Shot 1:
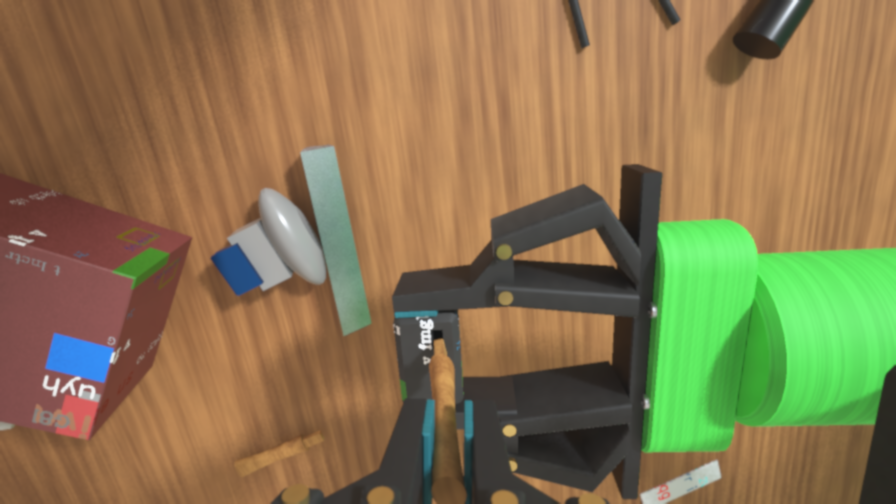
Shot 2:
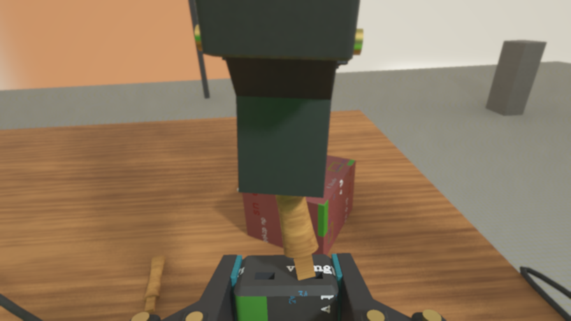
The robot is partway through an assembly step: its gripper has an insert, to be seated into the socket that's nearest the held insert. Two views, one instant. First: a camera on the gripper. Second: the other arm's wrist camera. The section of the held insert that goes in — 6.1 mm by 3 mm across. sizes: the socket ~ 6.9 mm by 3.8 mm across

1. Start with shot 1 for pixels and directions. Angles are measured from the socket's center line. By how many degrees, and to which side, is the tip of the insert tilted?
4.1° to the left
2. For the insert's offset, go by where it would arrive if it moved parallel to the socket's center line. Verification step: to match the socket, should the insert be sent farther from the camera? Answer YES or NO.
NO
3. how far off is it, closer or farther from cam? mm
farther, 2.2 mm
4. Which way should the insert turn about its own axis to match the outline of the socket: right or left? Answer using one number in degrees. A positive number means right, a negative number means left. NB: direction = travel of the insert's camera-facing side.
+8.8
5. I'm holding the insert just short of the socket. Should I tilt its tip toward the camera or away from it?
Away from the camera.
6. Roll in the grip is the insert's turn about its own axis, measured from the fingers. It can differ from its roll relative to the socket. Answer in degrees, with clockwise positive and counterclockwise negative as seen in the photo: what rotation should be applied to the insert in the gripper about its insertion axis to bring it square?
+12.2°
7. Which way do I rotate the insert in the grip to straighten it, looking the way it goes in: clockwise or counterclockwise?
clockwise
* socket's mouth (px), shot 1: (437, 339)
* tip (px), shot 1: (440, 346)
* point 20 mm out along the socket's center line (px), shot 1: (435, 373)
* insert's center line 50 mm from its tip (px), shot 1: (448, 481)
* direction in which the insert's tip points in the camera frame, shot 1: [-0.05, -0.44, 0.90]
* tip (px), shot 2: (306, 275)
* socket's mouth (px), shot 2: (312, 275)
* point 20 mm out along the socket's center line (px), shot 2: (312, 224)
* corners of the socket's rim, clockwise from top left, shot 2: (302, 271), (322, 271), (323, 278), (303, 279)
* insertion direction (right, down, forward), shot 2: [0.03, 0.96, 0.29]
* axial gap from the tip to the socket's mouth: 0.0006 m
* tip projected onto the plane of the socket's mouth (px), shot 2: (306, 277)
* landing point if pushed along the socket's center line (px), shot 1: (440, 345)
